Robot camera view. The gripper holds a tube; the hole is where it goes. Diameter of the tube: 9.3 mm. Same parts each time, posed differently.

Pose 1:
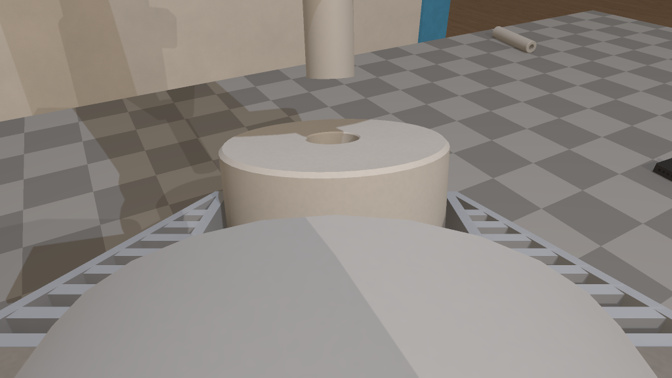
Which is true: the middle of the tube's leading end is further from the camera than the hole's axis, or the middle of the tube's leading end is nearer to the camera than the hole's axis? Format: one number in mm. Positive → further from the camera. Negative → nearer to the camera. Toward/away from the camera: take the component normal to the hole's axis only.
0

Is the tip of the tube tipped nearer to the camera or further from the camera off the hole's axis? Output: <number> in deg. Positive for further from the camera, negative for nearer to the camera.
0

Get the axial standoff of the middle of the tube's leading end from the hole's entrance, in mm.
12 mm

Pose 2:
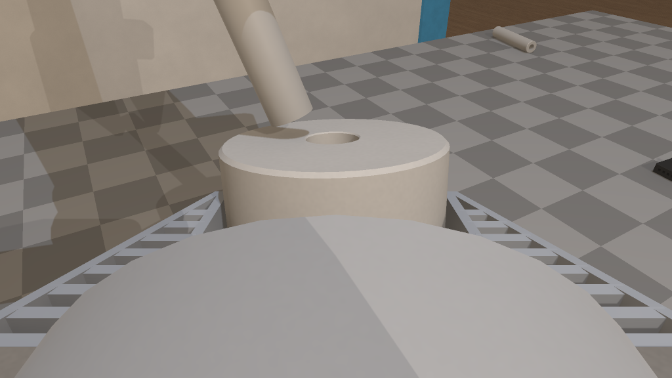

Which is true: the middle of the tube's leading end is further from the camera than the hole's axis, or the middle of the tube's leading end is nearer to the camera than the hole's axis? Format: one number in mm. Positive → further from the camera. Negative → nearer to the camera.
3

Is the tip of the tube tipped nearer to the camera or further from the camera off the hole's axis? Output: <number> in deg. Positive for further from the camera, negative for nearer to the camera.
3

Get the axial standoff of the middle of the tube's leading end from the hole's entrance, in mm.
4 mm

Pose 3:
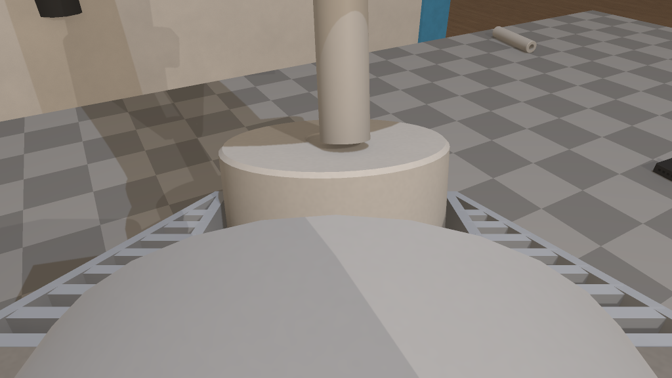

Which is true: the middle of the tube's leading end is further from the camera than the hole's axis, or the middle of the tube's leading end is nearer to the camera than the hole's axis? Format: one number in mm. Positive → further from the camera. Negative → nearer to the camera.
-8

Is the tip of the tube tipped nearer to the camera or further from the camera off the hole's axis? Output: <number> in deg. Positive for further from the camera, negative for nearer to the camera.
-3

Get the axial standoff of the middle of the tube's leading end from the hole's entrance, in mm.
1 mm

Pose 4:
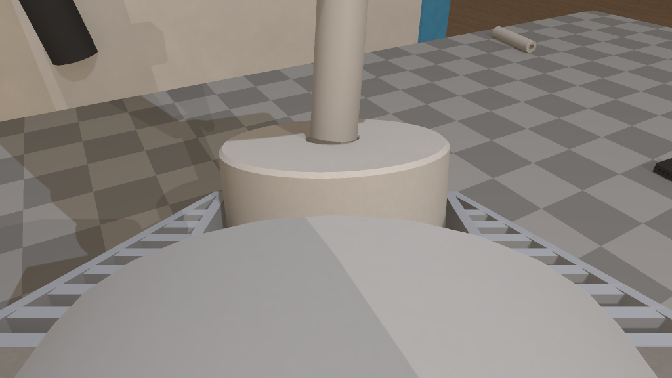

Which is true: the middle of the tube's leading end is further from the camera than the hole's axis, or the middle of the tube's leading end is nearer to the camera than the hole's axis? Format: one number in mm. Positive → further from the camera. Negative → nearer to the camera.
-2

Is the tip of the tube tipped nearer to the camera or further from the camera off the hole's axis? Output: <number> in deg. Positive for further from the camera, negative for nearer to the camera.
-1

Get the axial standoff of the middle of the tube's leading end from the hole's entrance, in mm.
1 mm

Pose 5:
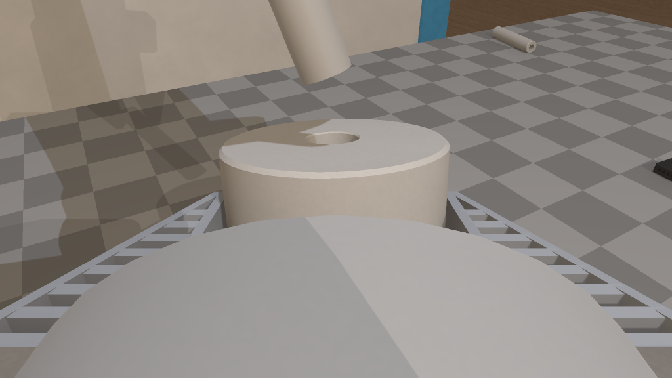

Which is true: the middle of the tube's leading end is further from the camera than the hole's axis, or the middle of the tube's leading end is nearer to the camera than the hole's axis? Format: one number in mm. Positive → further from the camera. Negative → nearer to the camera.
-8

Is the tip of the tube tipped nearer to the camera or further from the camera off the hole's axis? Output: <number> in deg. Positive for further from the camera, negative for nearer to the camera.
5

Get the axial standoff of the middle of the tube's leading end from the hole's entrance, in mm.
13 mm

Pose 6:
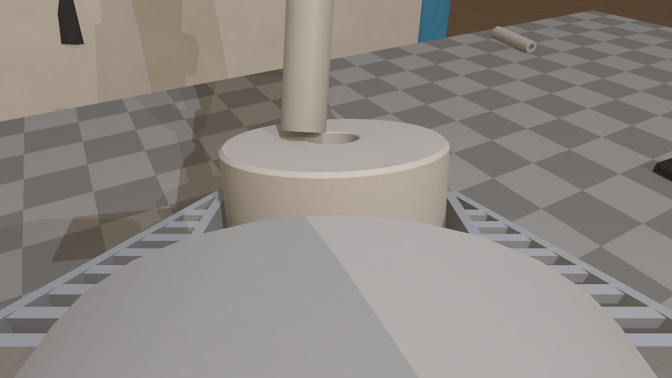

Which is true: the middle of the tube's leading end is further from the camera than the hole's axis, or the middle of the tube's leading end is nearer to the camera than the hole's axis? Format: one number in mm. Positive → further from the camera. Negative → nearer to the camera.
2

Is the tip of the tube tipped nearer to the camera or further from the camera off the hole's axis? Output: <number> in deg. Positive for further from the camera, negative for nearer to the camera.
-10

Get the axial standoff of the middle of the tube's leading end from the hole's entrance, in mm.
1 mm

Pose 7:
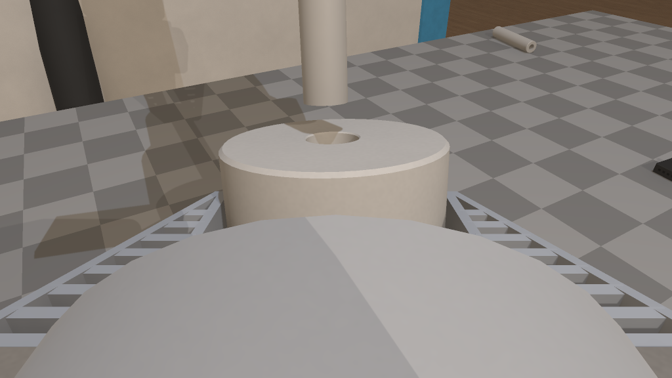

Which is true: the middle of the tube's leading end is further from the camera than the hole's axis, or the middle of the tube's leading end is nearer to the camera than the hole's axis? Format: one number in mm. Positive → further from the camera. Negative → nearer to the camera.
6

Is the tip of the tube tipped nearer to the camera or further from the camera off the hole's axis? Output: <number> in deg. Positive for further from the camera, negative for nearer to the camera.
0

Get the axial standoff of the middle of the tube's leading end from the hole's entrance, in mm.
6 mm
